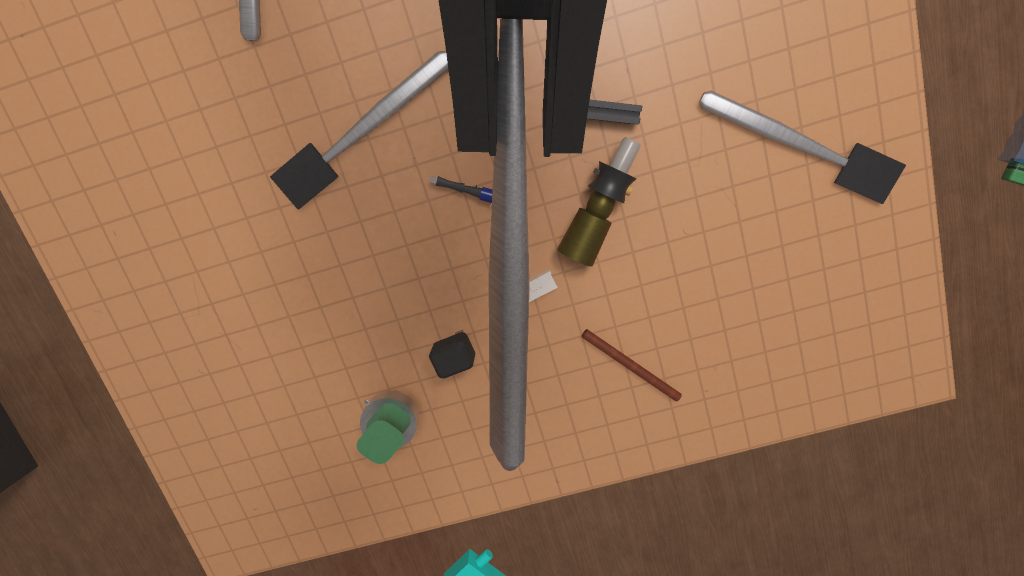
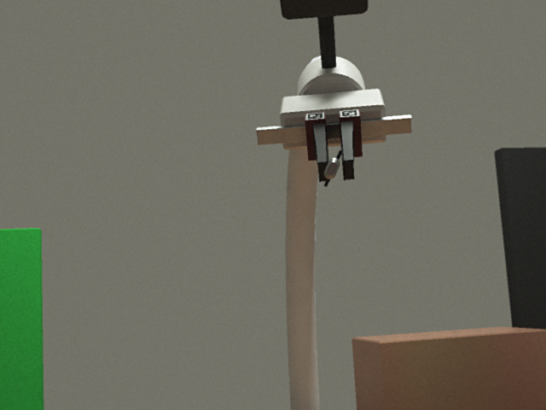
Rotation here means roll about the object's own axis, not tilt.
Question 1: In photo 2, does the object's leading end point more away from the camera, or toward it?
Toward
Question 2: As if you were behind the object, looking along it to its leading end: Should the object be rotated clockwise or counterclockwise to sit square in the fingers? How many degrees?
Clockwise, 28.1°
